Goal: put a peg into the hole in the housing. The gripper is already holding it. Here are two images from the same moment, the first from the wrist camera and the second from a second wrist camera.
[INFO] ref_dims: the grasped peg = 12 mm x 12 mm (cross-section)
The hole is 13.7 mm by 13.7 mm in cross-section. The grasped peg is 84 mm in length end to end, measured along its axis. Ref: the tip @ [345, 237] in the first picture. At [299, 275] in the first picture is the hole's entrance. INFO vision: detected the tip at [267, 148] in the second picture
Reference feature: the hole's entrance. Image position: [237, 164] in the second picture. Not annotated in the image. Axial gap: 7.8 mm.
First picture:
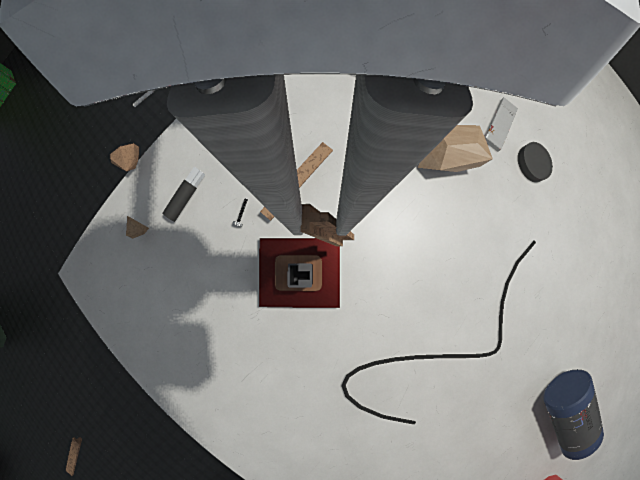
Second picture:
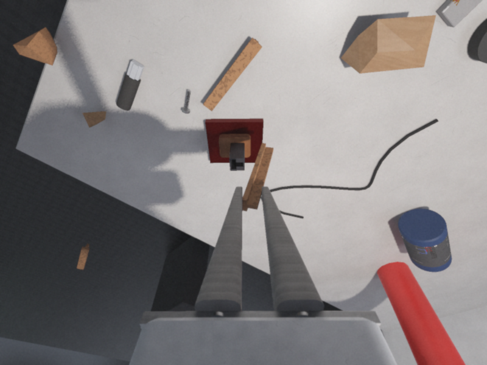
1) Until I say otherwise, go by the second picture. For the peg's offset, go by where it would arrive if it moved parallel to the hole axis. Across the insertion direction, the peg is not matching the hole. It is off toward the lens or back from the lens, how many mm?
Toward the lens, 24.3 mm.
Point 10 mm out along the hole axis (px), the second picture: [236, 170]
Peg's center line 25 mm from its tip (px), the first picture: [339, 233]
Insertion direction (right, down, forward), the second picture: [0.00, -0.64, 0.77]

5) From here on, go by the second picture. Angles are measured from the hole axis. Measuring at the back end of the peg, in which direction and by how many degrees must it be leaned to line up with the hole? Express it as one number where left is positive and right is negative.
-14°

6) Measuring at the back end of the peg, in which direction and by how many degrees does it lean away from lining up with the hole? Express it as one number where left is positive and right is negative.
+14°
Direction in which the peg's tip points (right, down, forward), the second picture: [0.24, -0.62, 0.75]
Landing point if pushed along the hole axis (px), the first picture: [345, 238]
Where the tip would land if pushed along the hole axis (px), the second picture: [267, 144]
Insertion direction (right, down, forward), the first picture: [0.00, 0.08, 1.00]
